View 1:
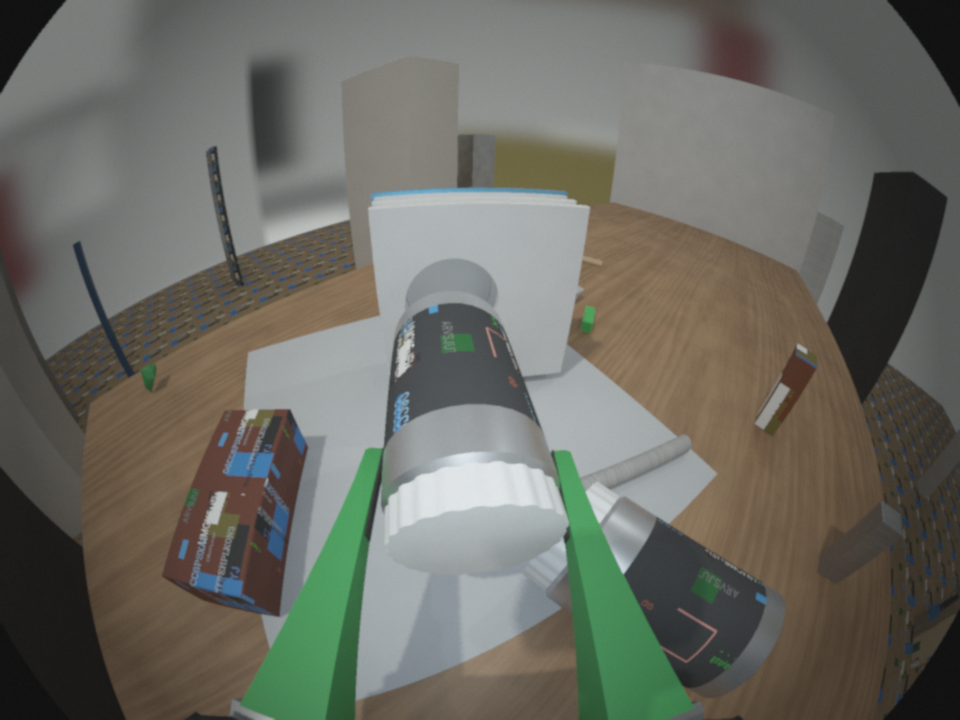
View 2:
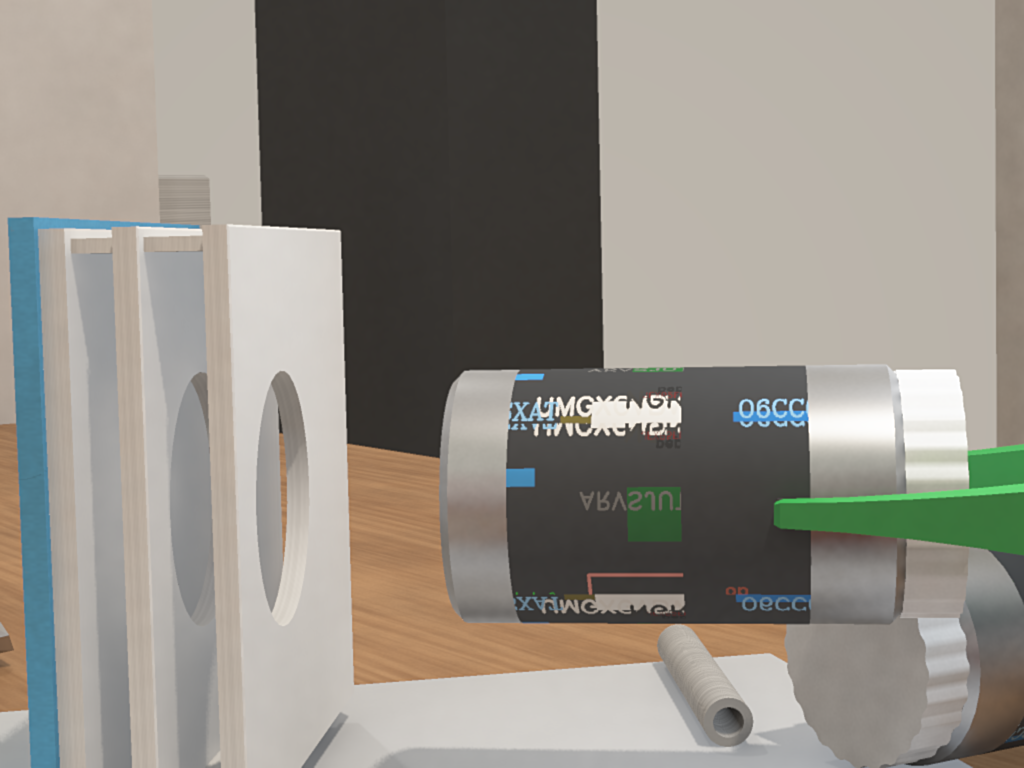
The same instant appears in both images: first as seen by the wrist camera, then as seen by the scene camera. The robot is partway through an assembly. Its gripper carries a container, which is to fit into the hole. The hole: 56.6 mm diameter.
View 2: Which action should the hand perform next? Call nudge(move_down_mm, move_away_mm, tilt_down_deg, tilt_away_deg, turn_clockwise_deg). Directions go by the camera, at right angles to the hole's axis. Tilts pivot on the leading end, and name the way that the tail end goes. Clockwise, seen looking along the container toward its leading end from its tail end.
nudge(-0.1, 6.5, 0, 3, 0)
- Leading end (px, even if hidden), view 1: [449, 338]
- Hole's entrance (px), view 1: [452, 302]
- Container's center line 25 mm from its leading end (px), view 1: [453, 370]
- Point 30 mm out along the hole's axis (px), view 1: [459, 328]
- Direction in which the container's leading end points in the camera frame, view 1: [-0.13, -0.59, 0.79]
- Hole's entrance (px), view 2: [284, 497]
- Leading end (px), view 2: [459, 496]
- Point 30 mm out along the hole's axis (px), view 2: [418, 496]
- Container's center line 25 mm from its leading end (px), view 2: [574, 495]
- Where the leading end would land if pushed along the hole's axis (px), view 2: [278, 498]
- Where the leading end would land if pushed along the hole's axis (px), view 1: [441, 302]

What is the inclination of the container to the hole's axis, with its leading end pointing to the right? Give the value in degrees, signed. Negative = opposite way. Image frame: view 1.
3

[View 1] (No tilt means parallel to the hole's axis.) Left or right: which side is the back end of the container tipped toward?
Left

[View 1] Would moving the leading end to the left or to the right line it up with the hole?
Right

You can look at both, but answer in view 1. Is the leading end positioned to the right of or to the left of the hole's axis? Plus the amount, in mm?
6.2 mm left
